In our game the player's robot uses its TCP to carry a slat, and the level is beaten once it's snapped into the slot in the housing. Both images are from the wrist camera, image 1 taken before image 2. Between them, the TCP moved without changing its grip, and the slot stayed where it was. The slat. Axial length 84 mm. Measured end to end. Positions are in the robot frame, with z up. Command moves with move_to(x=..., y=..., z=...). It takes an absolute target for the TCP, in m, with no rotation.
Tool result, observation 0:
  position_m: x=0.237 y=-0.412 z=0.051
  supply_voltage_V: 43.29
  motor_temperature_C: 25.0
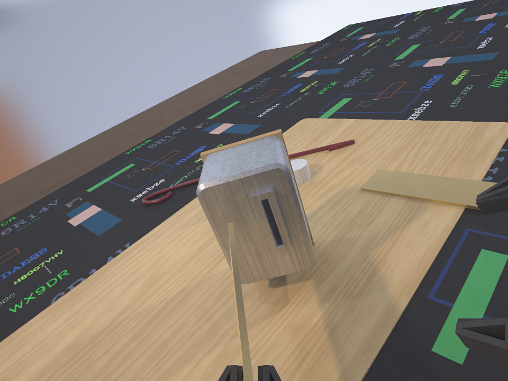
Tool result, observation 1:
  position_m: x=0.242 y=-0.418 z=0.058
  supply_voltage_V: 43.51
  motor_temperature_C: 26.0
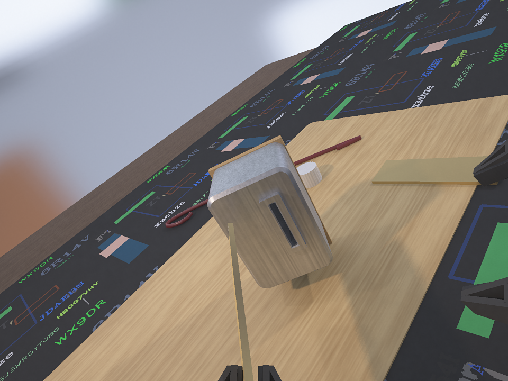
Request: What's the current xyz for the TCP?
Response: x=0.242 y=-0.418 z=0.058
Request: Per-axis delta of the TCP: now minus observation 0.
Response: x=0.005 y=-0.006 z=0.007
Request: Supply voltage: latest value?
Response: 43.51 V
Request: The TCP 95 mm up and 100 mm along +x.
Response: move_to(x=0.342, y=-0.418, z=0.153)
